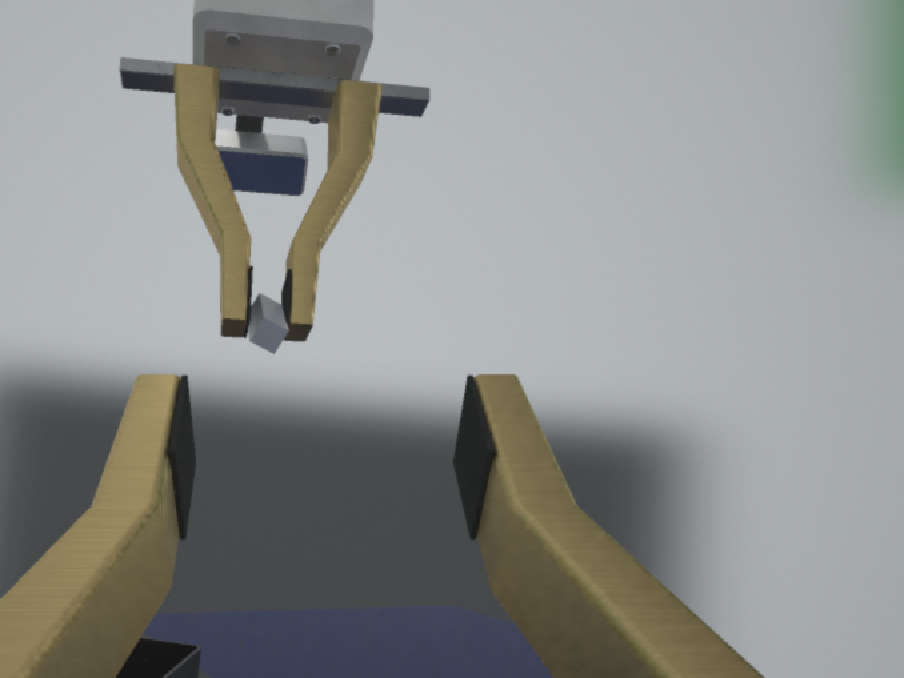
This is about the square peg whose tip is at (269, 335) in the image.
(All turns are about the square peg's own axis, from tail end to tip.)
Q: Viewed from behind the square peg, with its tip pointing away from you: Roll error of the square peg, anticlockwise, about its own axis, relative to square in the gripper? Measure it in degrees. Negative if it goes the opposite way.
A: 25

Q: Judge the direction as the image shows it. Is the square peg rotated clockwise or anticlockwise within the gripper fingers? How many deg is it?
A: 25° clockwise

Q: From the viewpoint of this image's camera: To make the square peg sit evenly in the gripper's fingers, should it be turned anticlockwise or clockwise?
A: Anticlockwise

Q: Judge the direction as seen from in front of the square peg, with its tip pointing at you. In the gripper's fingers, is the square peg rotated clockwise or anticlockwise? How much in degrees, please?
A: 25° clockwise
